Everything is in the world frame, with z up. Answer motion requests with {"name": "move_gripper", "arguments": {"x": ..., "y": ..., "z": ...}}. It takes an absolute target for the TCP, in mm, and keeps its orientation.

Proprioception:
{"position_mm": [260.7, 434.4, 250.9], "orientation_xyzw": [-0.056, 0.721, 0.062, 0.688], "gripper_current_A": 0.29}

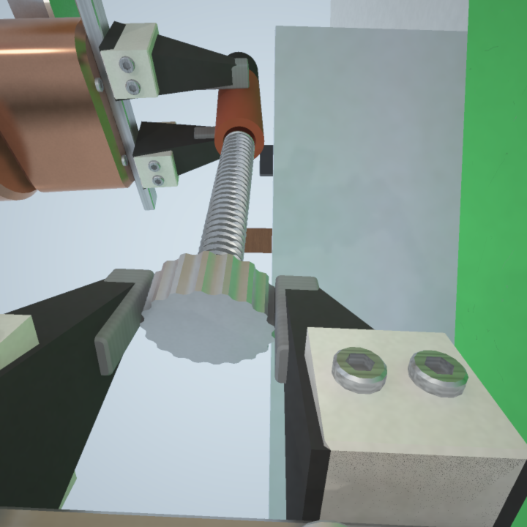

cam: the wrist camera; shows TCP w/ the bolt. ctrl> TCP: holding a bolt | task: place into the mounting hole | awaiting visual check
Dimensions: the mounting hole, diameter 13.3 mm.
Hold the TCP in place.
{"name": "move_gripper", "arguments": {"x": 260.7, "y": 434.4, "z": 250.9}}
